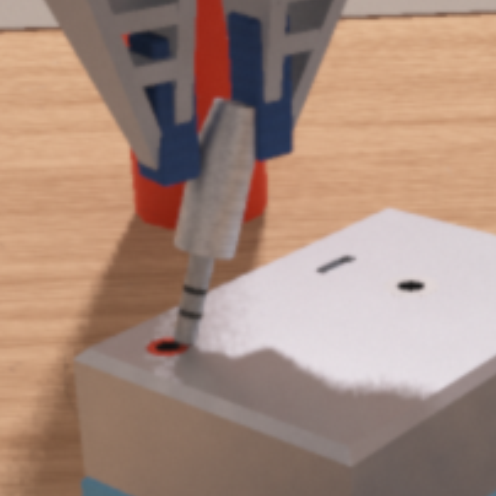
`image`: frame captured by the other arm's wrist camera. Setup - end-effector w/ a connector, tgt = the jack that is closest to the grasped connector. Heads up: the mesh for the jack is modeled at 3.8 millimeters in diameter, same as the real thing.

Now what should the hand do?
Swing the connector's top 15.6° left and 9.0° closer to the camera, pivoting on its tip. Move the connector 2.3 mm left. Then push it straight in.
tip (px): x=183, y=343
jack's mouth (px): x=167, y=346
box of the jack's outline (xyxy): [154, 341, 181, 352]
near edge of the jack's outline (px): x=168, y=352
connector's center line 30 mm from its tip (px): x=227, y=139
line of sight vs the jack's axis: 64.8°
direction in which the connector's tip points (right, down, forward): [-0.22, 0.95, 0.24]
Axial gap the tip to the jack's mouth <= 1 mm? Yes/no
yes
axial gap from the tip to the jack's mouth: 0.5 mm
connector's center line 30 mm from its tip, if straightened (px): x=169, y=142
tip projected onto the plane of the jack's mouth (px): x=184, y=346
